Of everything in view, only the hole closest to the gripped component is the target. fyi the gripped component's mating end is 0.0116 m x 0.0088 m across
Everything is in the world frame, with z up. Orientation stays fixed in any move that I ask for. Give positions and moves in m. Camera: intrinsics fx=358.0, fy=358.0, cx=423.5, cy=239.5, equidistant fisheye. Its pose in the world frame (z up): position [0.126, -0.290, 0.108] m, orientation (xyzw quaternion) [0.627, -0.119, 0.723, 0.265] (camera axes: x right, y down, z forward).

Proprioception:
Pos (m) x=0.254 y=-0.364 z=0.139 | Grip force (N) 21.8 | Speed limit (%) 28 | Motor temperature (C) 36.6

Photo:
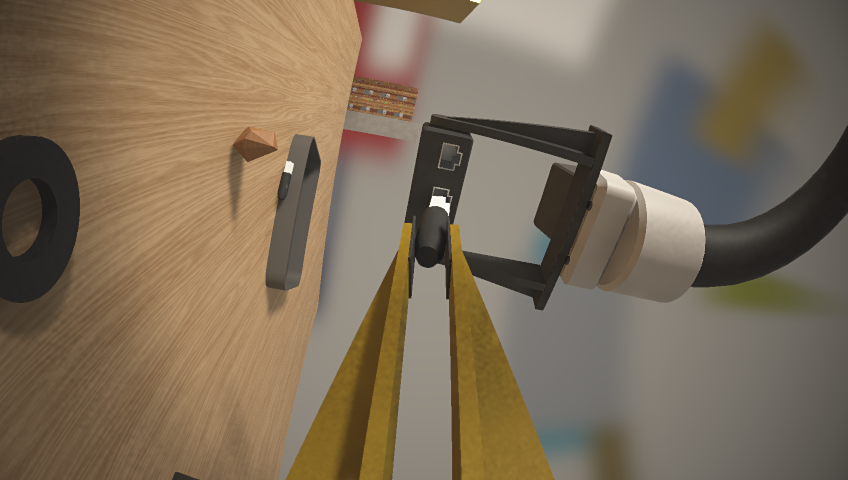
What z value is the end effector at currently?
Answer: 0.139 m

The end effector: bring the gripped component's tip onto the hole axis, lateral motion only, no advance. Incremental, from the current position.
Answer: x=0.000 y=0.002 z=0.000

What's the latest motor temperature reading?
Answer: 36.6 C

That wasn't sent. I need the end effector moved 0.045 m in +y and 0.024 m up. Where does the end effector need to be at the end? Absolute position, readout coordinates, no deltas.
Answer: x=0.254 y=-0.319 z=0.163
